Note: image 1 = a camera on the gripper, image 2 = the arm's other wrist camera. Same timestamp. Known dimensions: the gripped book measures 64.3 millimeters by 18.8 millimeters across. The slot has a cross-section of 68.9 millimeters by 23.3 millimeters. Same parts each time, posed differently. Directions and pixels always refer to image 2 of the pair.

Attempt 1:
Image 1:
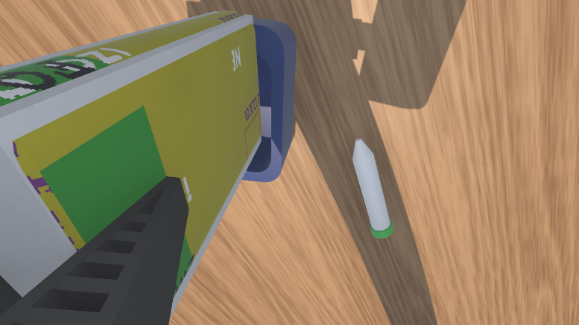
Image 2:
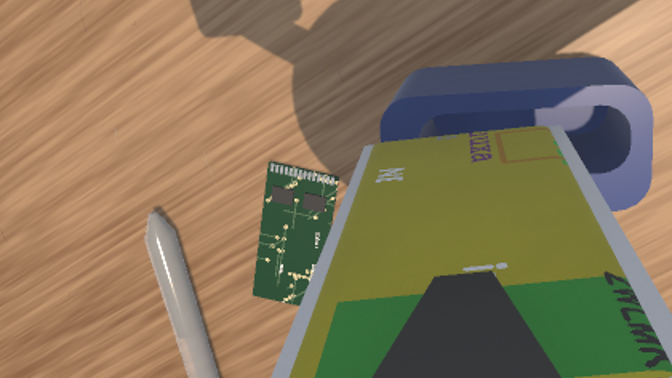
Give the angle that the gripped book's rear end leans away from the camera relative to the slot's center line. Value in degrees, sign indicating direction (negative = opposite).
0.1

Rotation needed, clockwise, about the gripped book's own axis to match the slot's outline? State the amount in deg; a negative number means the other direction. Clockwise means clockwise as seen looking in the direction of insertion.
1.8

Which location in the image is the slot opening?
(523, 144)

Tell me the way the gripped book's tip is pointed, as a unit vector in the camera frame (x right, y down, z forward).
[0.00, -0.32, 0.95]

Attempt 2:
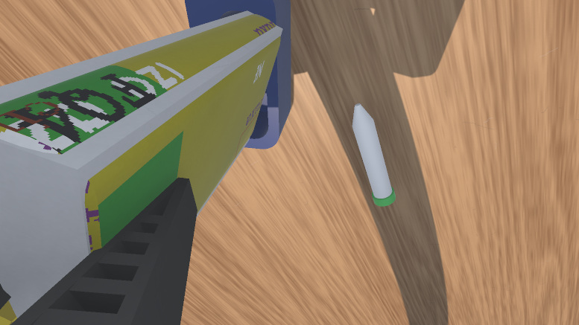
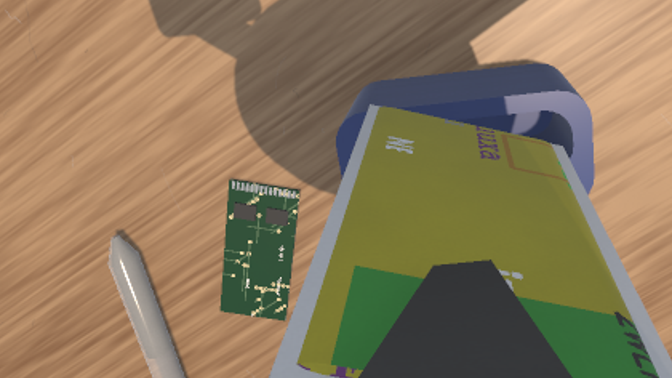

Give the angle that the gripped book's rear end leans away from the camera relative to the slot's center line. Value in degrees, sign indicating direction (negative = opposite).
2.3

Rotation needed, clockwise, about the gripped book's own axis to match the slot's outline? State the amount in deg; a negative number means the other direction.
-19.5

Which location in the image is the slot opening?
(473, 150)

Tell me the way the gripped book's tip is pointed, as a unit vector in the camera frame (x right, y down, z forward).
[-0.01, -0.36, 0.93]
